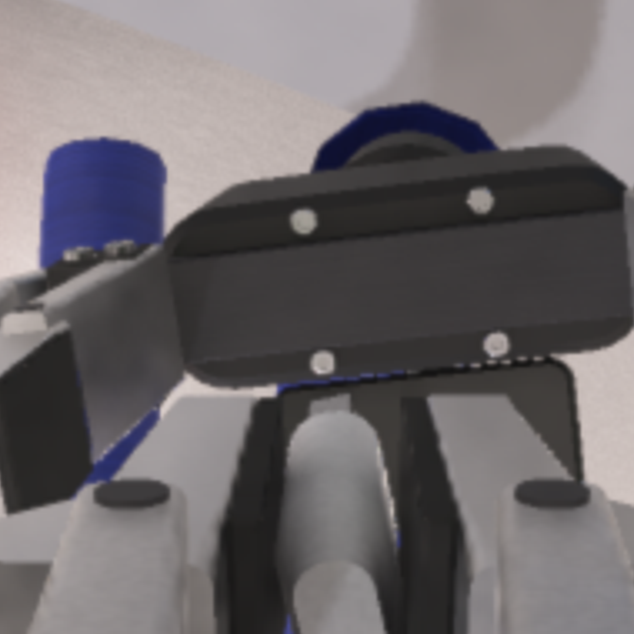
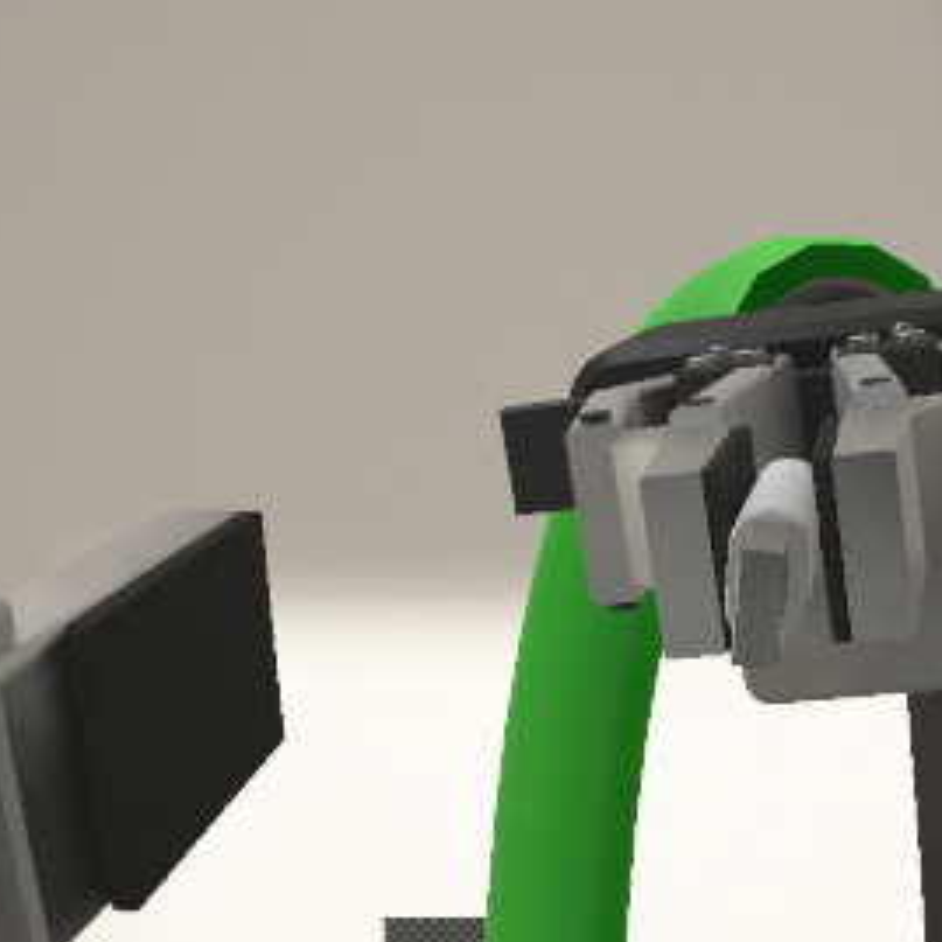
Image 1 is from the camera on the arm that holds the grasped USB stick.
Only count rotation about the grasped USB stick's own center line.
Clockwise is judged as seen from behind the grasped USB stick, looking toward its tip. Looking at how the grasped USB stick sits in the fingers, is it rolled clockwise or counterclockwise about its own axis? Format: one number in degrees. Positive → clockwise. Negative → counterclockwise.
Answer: -12
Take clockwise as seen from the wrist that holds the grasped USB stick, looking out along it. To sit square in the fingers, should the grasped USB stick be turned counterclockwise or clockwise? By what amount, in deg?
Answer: clockwise, 12°
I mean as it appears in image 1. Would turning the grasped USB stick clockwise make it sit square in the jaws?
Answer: yes
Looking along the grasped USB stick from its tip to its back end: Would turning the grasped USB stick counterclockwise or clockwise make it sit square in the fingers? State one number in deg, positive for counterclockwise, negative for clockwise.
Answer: 12
